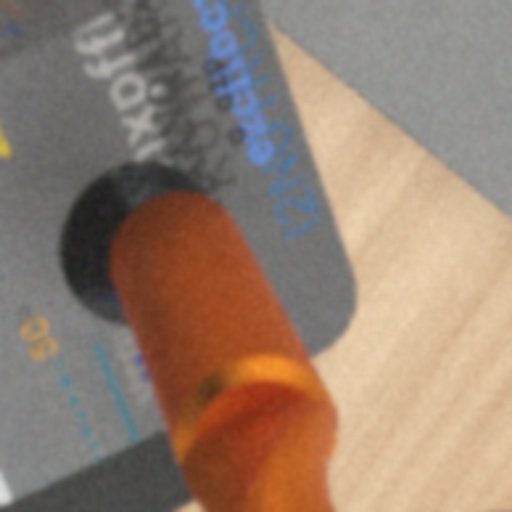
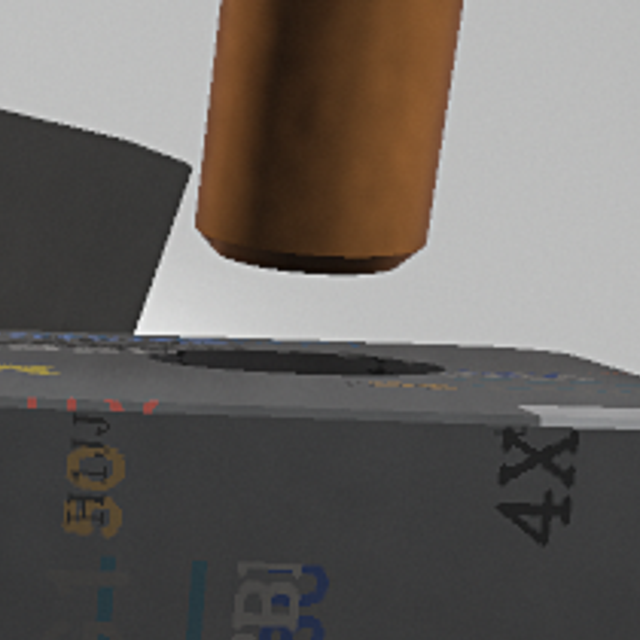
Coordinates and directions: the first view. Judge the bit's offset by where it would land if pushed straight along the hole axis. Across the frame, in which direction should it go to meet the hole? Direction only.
left
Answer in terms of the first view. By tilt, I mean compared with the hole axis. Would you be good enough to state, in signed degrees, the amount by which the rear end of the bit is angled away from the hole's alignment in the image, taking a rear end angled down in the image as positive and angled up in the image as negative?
+5°
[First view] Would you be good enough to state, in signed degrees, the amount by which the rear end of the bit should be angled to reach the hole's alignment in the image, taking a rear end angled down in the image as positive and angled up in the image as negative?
-5°
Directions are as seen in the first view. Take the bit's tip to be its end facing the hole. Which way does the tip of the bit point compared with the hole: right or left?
Right
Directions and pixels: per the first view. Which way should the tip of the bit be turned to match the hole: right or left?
Left
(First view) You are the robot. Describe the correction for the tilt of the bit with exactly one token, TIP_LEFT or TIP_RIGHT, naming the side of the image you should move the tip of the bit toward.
TIP_LEFT
